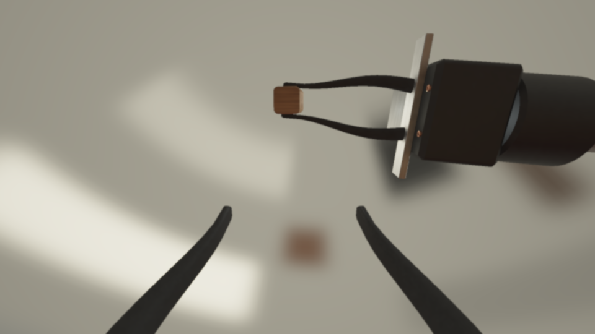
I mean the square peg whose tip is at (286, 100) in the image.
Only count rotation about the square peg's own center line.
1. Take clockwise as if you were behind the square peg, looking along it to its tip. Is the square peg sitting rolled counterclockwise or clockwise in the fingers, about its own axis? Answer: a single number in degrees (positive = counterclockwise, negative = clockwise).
-5
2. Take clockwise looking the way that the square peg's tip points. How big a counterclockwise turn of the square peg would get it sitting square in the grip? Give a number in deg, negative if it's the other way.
+5
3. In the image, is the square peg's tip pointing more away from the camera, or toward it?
toward
